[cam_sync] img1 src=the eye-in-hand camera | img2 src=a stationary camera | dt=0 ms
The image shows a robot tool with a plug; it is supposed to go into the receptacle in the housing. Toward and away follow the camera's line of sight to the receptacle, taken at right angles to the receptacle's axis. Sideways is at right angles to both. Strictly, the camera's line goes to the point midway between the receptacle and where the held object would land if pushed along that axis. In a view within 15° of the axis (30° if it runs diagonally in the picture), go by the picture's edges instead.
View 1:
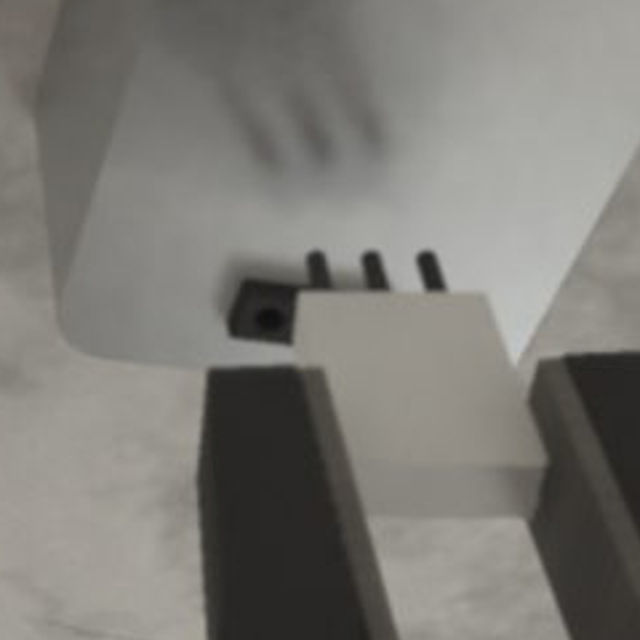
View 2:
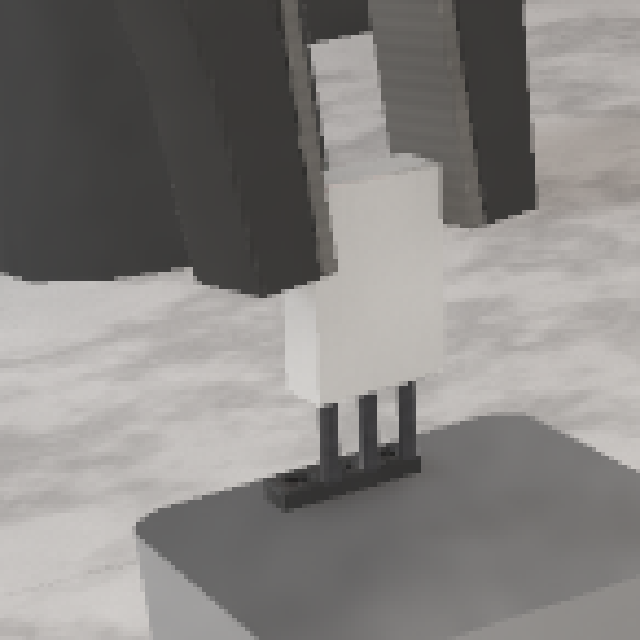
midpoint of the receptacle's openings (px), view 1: [317, 327]
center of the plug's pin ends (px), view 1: [370, 258]
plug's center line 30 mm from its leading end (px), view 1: [429, 467]
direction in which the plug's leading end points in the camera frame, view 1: [0.06, -0.58, 0.81]
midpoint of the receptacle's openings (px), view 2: [341, 465]
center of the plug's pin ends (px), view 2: [369, 468]
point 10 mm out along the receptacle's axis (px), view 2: [327, 379]
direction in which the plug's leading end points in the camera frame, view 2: [0.01, 0.98, 0.20]
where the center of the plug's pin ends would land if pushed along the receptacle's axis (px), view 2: [373, 492]
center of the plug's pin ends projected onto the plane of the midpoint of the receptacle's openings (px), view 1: [364, 240]
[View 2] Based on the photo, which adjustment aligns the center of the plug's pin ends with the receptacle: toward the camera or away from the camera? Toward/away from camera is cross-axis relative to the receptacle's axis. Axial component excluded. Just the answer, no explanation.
away
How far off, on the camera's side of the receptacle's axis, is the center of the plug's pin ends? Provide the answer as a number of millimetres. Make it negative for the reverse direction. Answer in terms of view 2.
11
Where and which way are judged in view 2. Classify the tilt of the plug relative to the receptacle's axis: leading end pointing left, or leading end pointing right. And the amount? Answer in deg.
left, 6 degrees
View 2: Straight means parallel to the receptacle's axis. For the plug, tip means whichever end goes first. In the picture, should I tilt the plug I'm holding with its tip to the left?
No
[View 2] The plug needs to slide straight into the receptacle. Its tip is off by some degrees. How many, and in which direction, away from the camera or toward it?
3 degrees, away from the camera.
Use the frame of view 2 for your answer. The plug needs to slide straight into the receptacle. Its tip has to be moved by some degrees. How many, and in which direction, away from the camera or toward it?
3 degrees, toward the camera.
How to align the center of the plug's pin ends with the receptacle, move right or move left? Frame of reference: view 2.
left
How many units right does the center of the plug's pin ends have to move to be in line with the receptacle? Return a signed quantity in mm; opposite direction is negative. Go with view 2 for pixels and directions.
-3
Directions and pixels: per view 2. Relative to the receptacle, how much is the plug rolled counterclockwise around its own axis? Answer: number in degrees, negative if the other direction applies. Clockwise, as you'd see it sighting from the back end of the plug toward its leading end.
13
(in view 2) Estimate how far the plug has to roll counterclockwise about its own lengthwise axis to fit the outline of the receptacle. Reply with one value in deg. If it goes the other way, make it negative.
-13
